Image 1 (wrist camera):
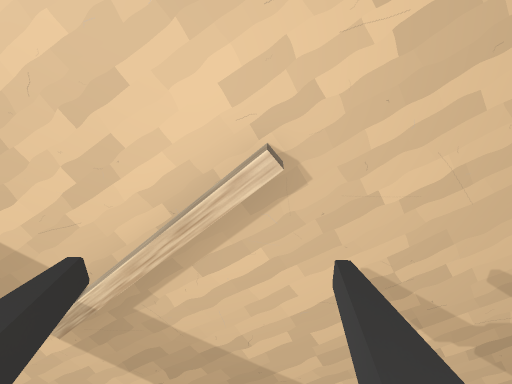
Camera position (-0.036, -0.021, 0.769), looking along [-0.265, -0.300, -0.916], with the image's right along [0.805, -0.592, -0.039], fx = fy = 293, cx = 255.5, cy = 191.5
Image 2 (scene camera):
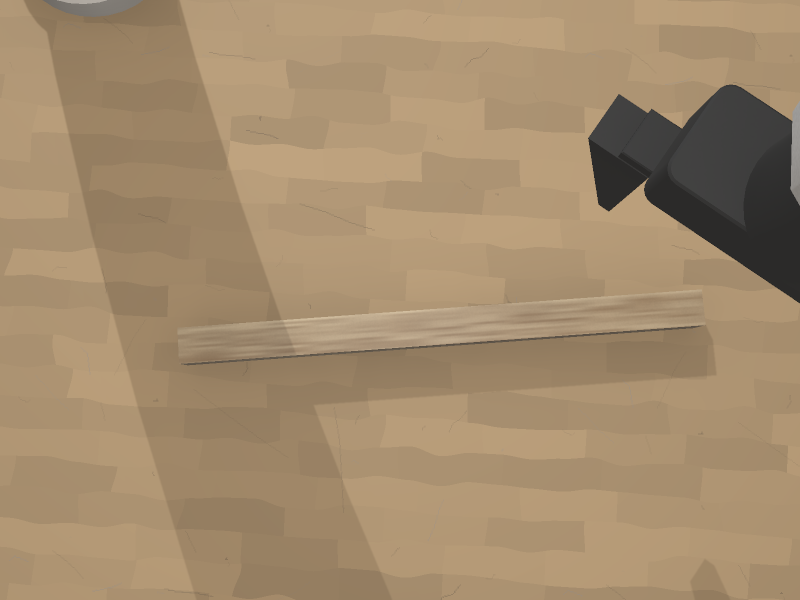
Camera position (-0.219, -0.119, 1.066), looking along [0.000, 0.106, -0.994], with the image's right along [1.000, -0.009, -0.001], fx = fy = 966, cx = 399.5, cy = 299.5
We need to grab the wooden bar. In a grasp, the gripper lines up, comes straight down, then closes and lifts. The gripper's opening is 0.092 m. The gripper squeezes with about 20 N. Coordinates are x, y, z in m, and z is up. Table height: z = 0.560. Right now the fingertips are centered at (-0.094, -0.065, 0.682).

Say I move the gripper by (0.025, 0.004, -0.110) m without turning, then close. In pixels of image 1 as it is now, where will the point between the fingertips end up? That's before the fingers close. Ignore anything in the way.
(262, 146)

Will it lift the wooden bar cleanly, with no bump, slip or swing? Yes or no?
No
